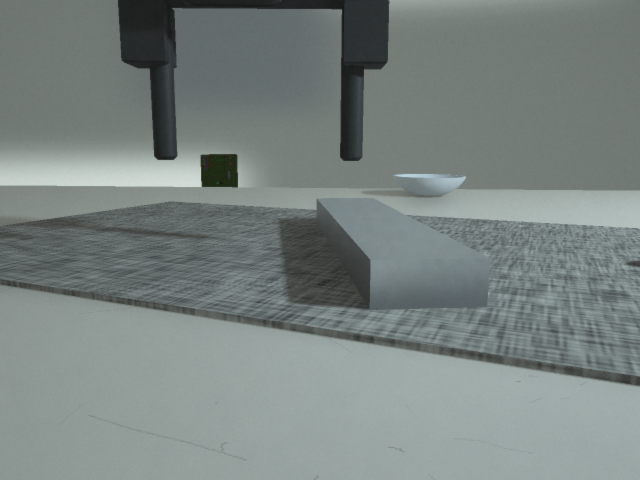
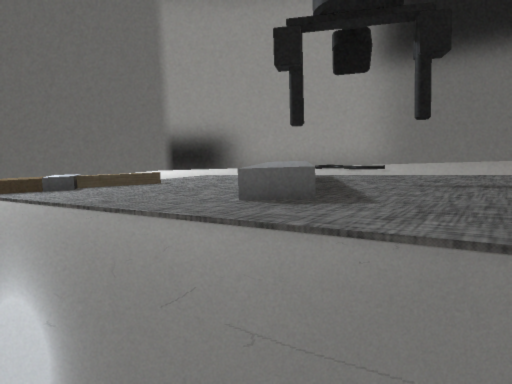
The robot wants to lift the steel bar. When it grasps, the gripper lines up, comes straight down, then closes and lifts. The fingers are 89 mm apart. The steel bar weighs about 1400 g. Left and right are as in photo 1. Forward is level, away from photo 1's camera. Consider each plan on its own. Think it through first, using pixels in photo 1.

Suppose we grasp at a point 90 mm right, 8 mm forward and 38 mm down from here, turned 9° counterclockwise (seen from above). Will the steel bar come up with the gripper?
Open fingertips: (342, 229) and (490, 225)
Their height above the table: 12 mm
Way in: a finger hits the steel bar at (333, 217).
Answer: No.

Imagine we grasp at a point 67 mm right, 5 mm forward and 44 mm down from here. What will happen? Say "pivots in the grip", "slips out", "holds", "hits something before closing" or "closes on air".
Open fingertips: (301, 238) and (456, 239)
Their height above the table: 6 mm
Way in: clear.
The fingers overlap it by 12 mm from their tips.
Width at the pads: 43 mm
Once gripped, the pads press on it about 5° from head-on.
Weight: about 1400 g
Center of mass: (371, 233), 2 mm horizontally from the middle of where it's gripped
The pads can hold that.
Answer: holds

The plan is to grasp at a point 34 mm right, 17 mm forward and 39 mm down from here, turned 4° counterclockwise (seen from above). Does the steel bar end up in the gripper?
Open fingertips: (244, 227) and (393, 226)
Their height above the table: 11 mm
Way in: a finger hits the steel bar at (402, 214).
Answer: No.

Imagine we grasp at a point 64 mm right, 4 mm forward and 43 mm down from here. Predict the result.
Open fingertips: (295, 236) and (451, 237)
Their height above the table: 7 mm
Way in: clear.
The fingers overlap it by 11 mm from their tips.
Width at the pads: 43 mm
Once gripped, the pads press on it about 5° from head-on.
Weight: about 1400 g
Center of mass: (371, 233), 1 mm horizontally from the middle of where it's gripped
The pads can hold that.
Answer: It's held firmly, and lifts cleanly.

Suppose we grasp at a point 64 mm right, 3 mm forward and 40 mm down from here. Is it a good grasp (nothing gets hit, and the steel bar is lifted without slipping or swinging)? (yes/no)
Open fingertips: (294, 231) and (452, 232)
Their height above the table: 10 mm
Way in: clear.
The fingers overlap it by 8 mm from their tips.
Width at the pads: 43 mm
Once gripped, the pads press on it about 5° from head-on.
Weight: about 1400 g
Center of mass: (371, 233), 1 mm horizontally from the middle of where it's gripped
The pads can hold that.
Answer: yes
